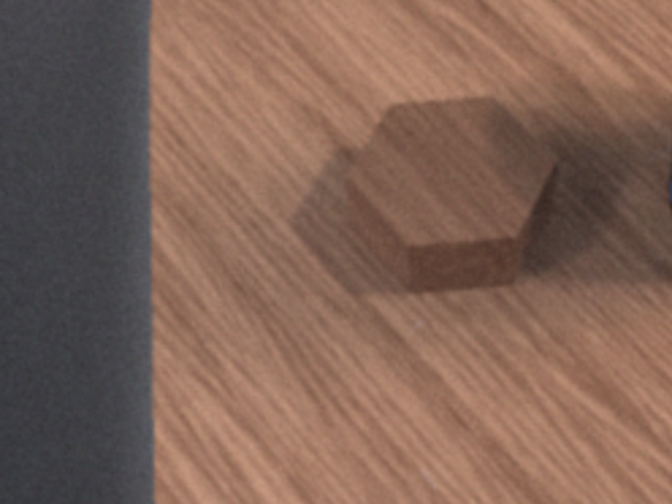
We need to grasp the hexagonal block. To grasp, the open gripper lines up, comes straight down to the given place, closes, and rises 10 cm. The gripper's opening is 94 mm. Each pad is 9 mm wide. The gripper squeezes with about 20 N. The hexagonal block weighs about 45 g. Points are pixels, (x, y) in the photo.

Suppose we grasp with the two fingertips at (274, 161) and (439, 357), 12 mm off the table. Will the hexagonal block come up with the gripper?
No
